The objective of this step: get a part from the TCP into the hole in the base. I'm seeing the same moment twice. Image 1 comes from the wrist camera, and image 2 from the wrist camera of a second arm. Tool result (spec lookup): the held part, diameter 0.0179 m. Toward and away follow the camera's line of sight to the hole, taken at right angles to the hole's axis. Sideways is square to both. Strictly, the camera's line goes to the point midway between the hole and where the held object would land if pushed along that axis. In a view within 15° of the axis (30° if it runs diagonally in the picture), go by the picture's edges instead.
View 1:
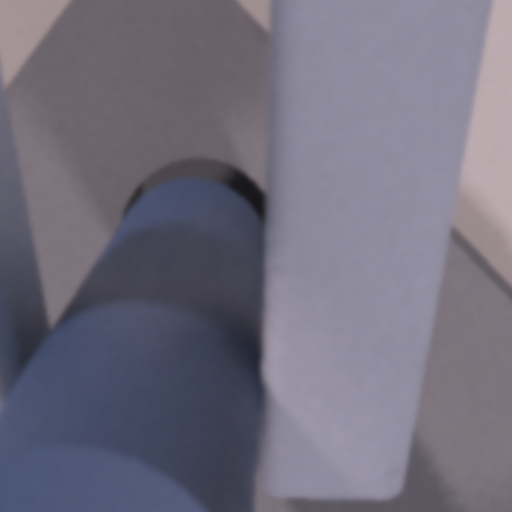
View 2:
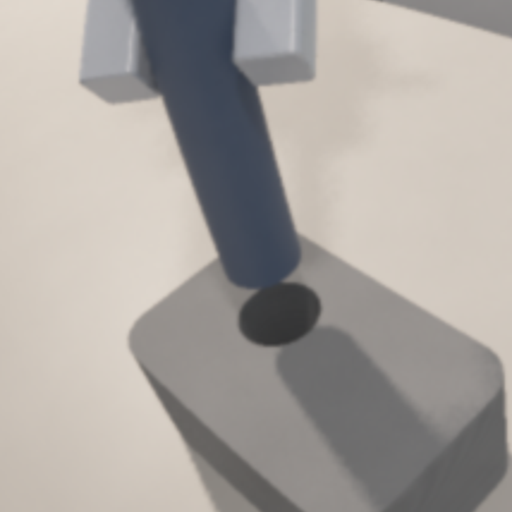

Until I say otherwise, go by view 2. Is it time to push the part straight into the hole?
Yes. It's lined up and straight, so slide it straight in.
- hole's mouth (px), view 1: [199, 246]
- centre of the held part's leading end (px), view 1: [192, 263]
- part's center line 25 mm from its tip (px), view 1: [177, 309]
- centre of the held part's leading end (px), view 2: [262, 259]
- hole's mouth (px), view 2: [279, 313]
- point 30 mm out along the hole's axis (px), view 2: [246, 215]
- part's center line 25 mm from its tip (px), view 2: [233, 169]
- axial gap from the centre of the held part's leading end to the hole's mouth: 16.5 mm
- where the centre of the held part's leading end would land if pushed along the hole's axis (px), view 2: [279, 310]
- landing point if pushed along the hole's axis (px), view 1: [199, 239]

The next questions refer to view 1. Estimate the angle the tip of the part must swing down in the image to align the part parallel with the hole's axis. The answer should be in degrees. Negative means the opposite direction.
0

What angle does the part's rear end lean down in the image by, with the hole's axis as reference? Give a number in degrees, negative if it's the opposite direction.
0
